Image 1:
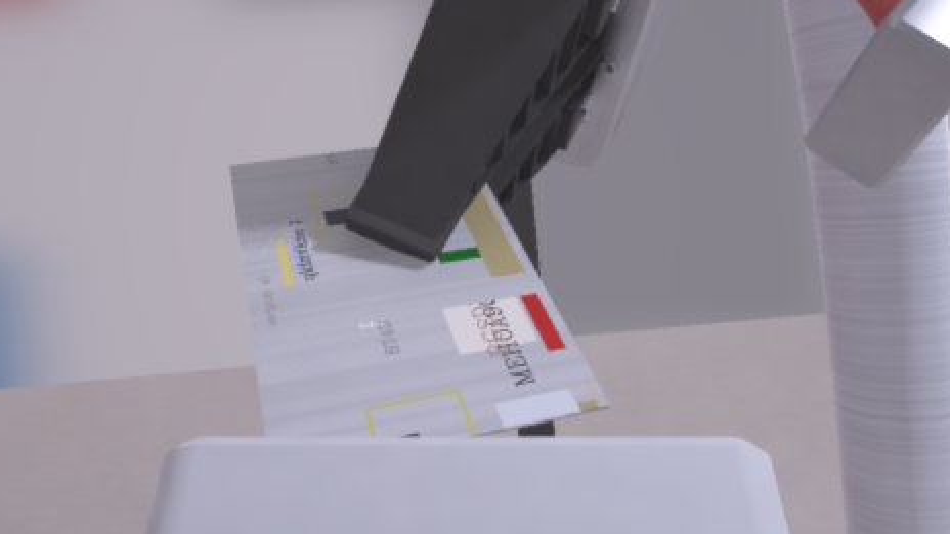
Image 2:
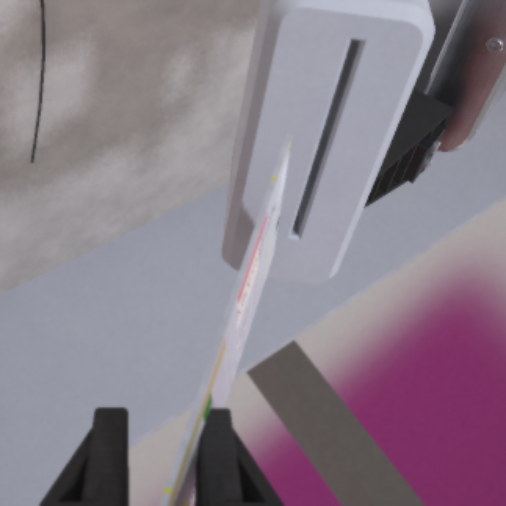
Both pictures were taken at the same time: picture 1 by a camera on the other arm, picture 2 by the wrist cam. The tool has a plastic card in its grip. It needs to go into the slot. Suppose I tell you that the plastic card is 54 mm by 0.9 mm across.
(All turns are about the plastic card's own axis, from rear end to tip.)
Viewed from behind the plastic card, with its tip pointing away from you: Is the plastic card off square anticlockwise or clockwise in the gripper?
anticlockwise
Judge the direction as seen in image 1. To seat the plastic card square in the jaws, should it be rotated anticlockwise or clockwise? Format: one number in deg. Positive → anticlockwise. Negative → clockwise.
5
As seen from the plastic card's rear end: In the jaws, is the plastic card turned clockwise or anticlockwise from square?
anticlockwise
